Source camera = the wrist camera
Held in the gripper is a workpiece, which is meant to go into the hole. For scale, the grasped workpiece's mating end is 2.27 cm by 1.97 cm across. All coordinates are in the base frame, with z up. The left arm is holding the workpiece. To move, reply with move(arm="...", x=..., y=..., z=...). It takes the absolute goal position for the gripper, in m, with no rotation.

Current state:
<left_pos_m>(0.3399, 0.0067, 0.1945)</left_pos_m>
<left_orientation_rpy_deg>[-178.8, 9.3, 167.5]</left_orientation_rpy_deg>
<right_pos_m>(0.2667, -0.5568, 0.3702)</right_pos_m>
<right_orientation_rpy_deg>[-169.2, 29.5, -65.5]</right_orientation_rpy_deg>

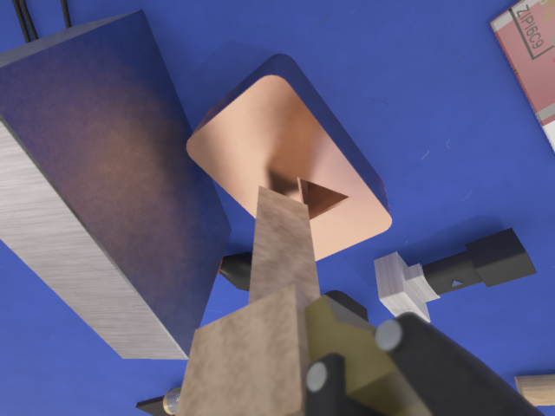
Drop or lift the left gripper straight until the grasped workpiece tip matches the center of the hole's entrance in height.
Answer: move(arm="left", x=0.3399, y=0.0067, z=0.1869)

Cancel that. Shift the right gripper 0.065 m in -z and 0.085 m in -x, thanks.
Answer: move(arm="right", x=0.1817, y=-0.5568, z=0.3052)
